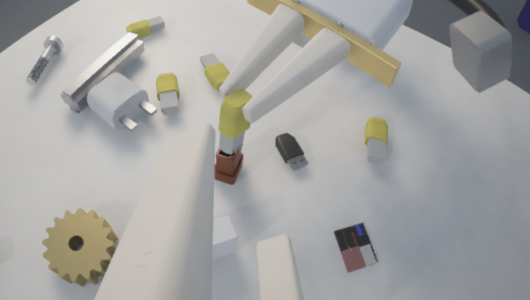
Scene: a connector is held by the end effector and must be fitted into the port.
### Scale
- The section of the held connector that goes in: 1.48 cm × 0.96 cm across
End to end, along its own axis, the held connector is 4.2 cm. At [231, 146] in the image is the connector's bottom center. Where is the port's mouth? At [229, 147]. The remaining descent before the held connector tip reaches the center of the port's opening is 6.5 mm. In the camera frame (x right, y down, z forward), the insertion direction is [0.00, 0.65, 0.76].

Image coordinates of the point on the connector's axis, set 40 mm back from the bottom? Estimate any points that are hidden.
[238, 101]

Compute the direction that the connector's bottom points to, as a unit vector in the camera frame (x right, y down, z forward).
[-0.07, 0.72, 0.69]

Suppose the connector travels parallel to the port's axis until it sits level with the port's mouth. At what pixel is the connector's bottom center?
[231, 151]

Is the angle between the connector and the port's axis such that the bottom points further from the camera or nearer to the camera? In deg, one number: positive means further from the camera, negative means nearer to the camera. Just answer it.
-6

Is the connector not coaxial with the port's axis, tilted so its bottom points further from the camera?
No

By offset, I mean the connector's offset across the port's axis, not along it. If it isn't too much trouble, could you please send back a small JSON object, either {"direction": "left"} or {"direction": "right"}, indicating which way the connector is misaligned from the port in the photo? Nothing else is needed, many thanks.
{"direction": "right"}

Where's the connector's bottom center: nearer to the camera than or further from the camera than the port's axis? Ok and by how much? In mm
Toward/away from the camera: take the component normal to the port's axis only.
Nearer, 3.4 mm

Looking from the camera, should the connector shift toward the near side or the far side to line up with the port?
Far side

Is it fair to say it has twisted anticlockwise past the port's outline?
No

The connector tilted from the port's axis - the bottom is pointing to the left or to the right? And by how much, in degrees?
Left, 3 degrees

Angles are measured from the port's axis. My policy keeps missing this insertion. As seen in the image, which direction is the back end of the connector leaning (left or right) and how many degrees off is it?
Right, 3 degrees
